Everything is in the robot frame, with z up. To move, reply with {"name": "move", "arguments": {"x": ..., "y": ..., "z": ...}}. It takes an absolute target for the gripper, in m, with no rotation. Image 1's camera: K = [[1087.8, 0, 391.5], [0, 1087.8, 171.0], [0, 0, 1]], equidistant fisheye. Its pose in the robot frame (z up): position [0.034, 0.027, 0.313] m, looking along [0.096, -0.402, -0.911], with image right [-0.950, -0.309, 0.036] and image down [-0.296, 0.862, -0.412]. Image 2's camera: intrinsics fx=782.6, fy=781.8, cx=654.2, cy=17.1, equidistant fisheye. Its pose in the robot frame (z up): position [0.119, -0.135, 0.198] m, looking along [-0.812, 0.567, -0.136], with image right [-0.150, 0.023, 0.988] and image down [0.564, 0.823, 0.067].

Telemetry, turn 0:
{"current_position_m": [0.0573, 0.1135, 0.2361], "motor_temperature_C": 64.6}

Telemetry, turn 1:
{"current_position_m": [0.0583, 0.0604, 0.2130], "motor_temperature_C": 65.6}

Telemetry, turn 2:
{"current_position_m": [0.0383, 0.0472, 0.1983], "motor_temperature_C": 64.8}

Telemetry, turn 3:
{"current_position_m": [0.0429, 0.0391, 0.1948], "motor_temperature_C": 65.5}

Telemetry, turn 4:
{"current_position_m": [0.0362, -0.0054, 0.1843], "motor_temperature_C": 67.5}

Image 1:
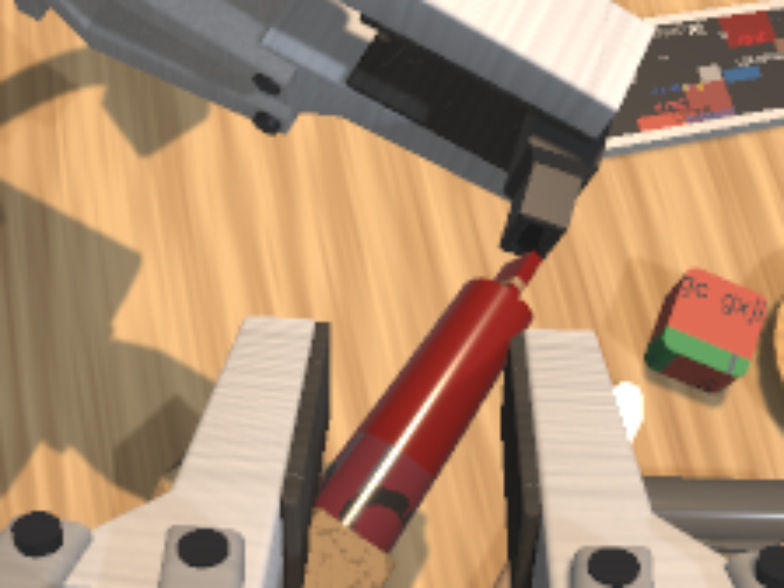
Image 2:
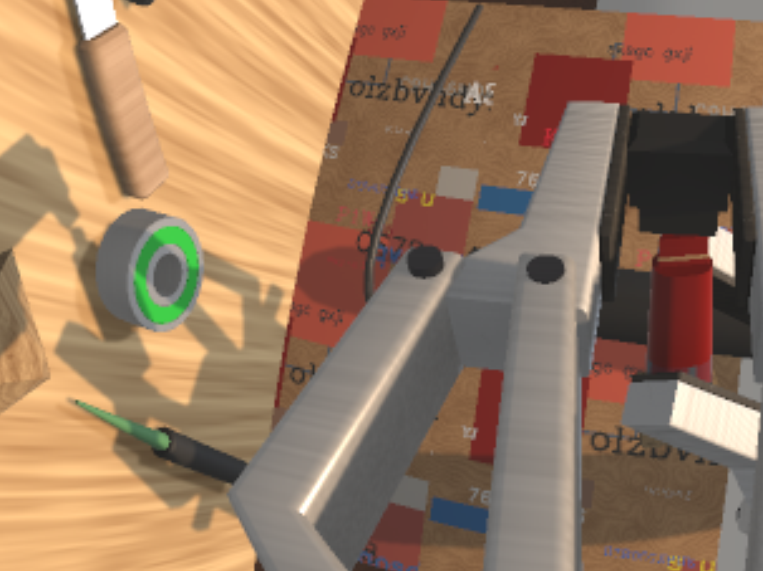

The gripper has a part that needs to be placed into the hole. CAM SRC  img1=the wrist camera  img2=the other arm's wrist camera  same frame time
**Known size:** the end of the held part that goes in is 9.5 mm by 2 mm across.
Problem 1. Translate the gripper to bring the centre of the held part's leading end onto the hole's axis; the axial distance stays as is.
{"name": "move", "arguments": {"x": 0.0361, "y": -0.0054, "z": 0.1834}}
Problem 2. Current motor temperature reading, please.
67.5 C
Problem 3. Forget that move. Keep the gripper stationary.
{"name": "move", "arguments": {"x": 0.0362, "y": -0.0054, "z": 0.1843}}
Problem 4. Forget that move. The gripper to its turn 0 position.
{"name": "move", "arguments": {"x": 0.0573, "y": 0.1135, "z": 0.2361}}
